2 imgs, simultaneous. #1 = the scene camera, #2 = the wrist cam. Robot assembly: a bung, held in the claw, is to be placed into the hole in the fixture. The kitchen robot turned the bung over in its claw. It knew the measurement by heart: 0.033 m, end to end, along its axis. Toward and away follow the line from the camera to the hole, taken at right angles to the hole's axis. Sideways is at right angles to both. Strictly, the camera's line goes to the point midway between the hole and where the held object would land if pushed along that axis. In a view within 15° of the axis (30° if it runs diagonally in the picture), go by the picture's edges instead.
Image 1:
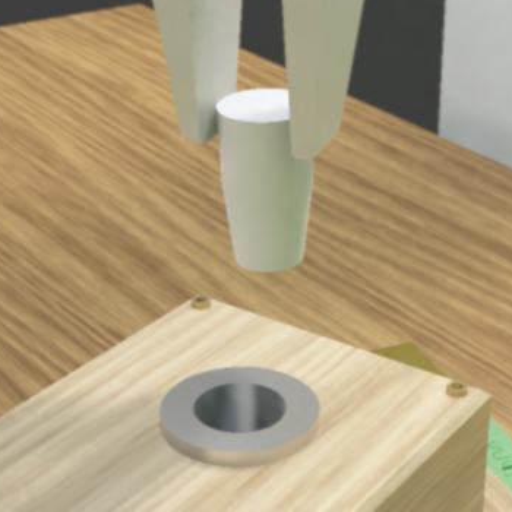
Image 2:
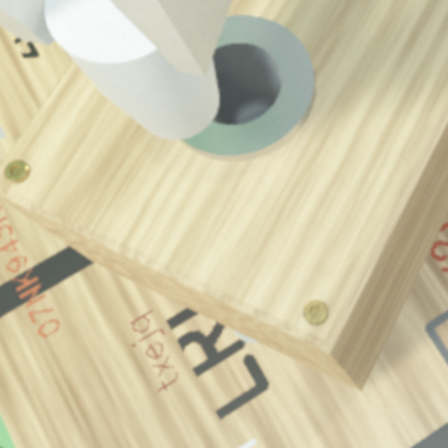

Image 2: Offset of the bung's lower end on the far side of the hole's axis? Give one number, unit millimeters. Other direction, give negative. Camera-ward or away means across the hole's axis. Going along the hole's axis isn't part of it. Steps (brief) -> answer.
Image 2: bottom at (178, 102), hole at (236, 83)
Image 1: bottom at (269, 257), hole at (240, 407)
Let g be the gap along the axis, d the offset away from image 2's camera, and s the offset to the right in image 2
s ≈ -10.9 mm
In image 2 it looks 1.3 mm out along the axis: 0.49 g + 0.87 d + 0.05 s = 1.3
In image 1 it looks 29.9 mm out along the axis: 0.85 g - 0.49 d - 0.19 s = 29.9
Solving: g = 25.6 mm, d = -12.3 mm
=> -12.3

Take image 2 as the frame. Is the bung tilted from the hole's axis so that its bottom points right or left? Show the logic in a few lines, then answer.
Bottom at (178, 102)
20 mm back along its center line: (144, 46)
If it were straight, that would be at (139, 46)
The difference has a component of 4.4 px right
At about 6.82 px/mm, that's 4.4 / 6.82 = 0.6 mm
Its upper end leans asin(0.6 / 20) = 2° that way, so its bottom points left
=> Left

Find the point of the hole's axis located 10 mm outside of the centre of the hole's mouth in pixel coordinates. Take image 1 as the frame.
(240, 363)

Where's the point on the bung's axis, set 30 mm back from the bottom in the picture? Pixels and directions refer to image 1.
(265, 120)

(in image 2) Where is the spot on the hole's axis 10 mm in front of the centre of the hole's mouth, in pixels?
(224, 60)

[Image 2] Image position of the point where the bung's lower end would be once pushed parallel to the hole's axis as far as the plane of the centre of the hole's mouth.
(215, 156)

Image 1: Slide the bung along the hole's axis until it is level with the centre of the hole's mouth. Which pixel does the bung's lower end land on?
(267, 367)

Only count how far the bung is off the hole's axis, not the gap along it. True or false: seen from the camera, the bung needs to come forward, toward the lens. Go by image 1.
True

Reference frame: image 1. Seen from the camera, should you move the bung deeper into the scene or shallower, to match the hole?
Shallower
